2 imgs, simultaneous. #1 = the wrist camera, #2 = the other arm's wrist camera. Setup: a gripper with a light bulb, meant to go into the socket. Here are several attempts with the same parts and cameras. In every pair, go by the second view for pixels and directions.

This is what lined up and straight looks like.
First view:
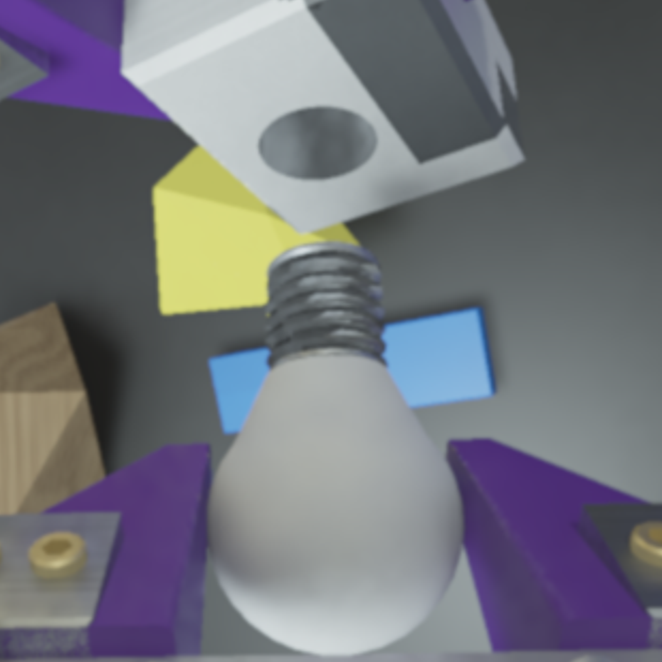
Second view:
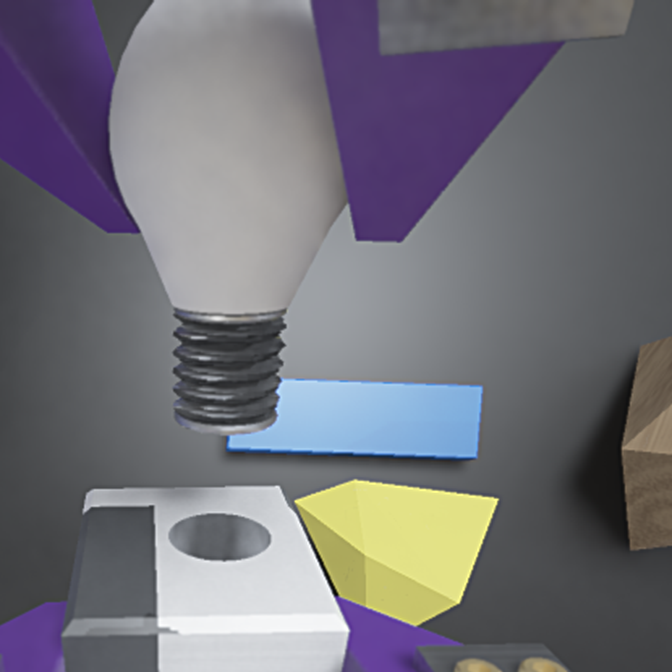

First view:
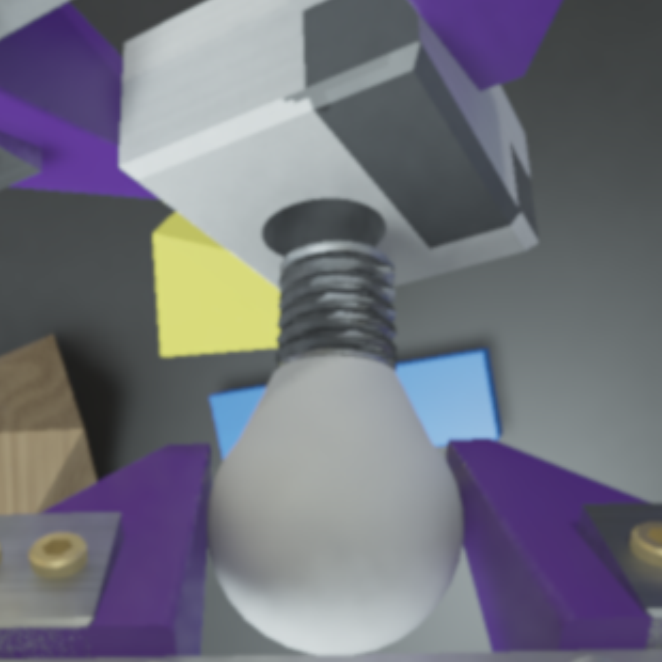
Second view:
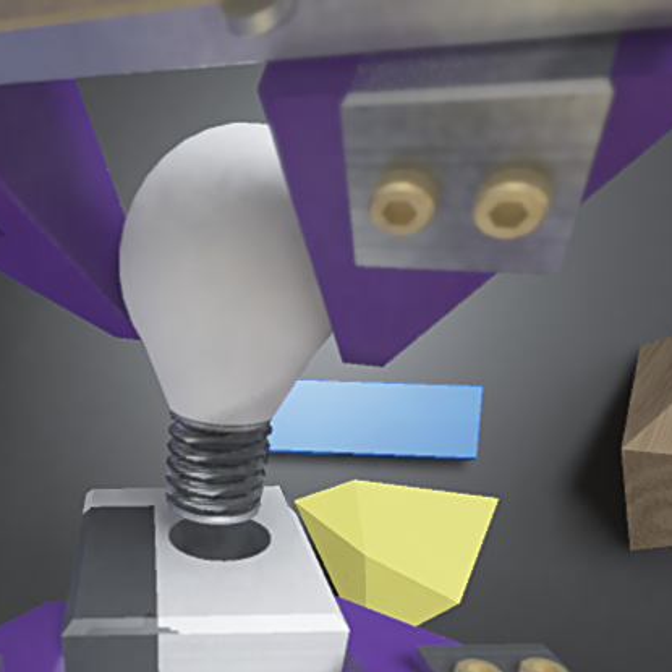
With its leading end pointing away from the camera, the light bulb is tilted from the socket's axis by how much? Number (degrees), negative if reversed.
0
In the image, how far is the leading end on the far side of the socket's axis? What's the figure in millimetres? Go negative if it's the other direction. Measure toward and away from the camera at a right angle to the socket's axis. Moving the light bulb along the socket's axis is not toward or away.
0.9
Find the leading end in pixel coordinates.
[212, 504]

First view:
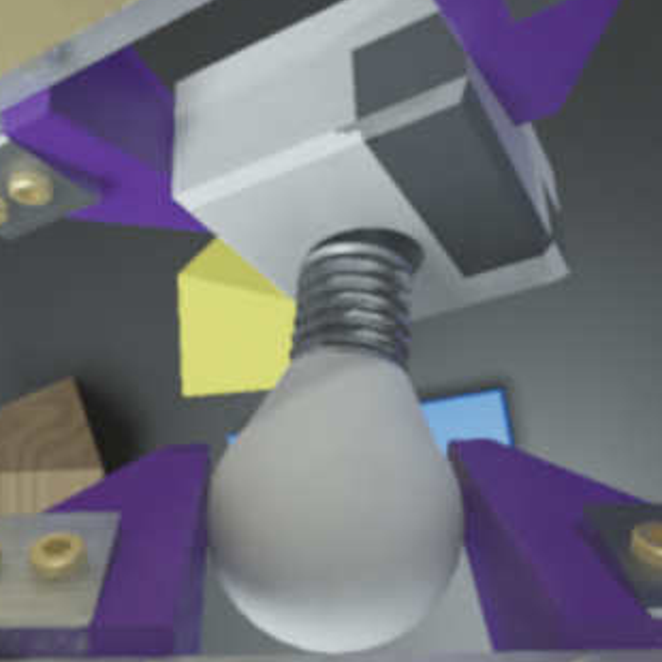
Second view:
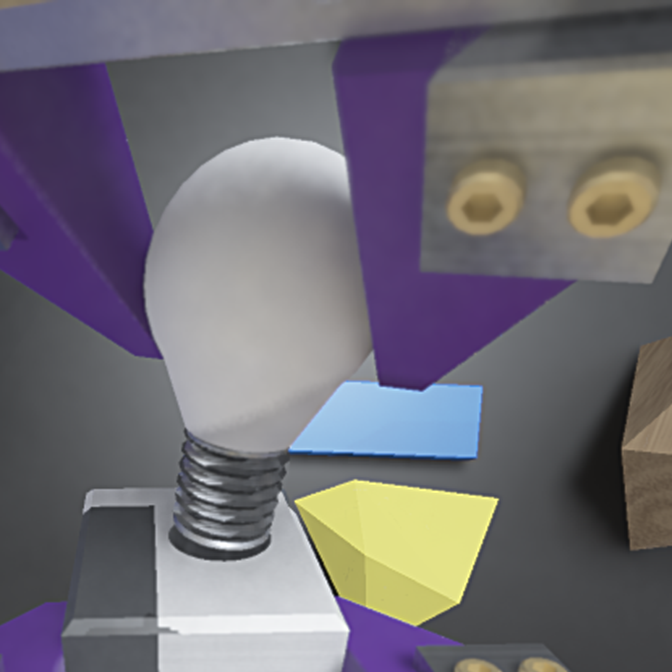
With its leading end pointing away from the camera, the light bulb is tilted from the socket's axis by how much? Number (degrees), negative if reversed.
2
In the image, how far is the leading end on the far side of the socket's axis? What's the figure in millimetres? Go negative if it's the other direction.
-4.2
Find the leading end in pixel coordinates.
[220, 525]

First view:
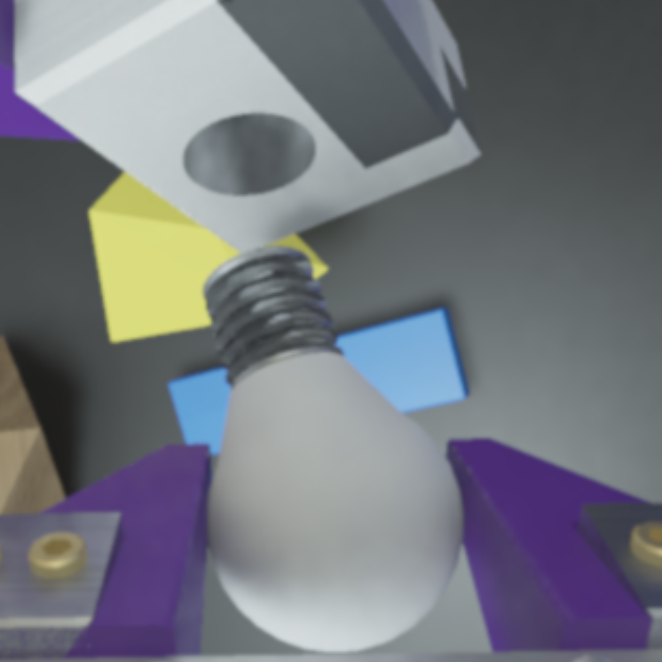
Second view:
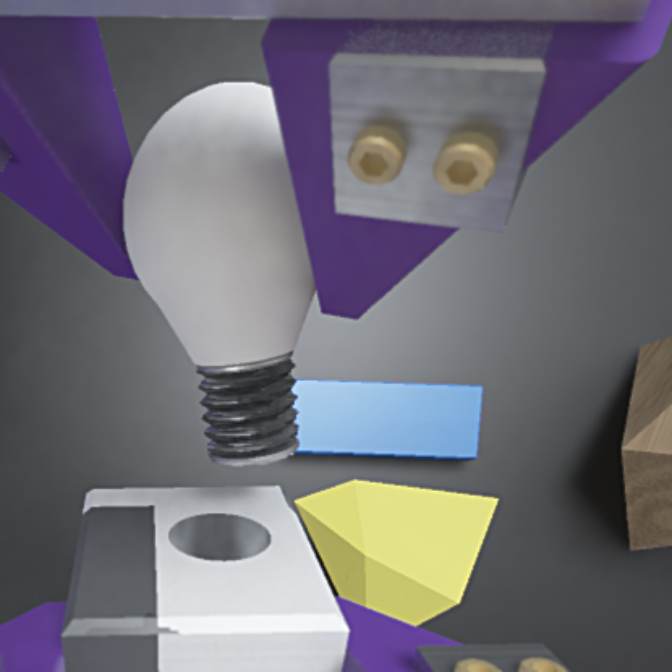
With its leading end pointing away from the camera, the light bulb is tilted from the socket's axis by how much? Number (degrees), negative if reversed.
-3
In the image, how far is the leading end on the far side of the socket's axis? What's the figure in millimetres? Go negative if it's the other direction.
11.0
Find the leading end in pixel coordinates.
[253, 452]

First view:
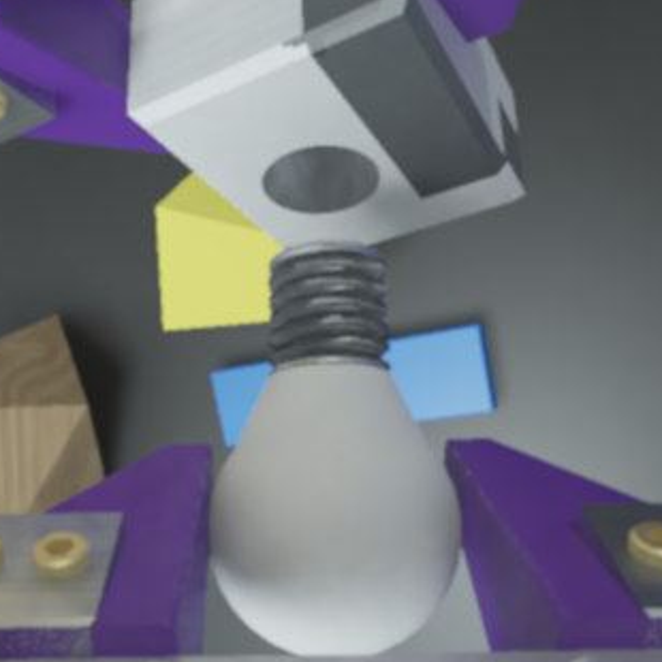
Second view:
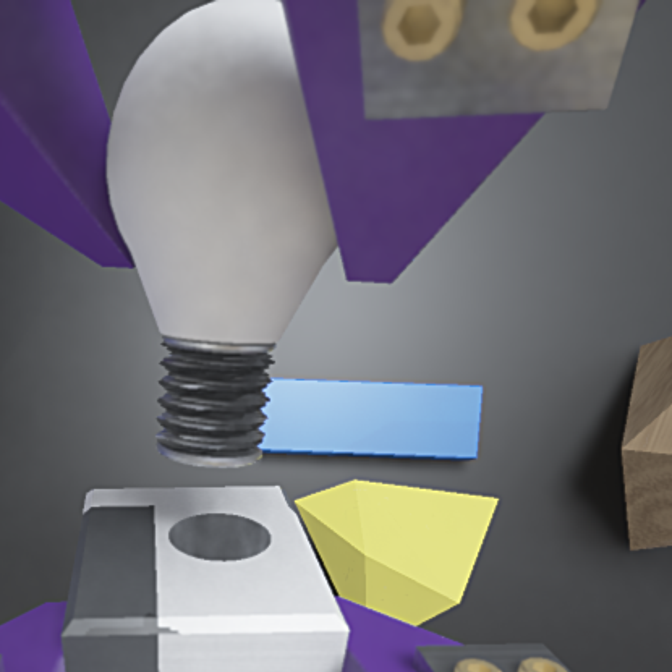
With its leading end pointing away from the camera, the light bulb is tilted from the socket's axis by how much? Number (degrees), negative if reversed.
-6
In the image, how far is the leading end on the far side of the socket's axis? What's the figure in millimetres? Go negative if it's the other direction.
-5.8
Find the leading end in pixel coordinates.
[208, 453]
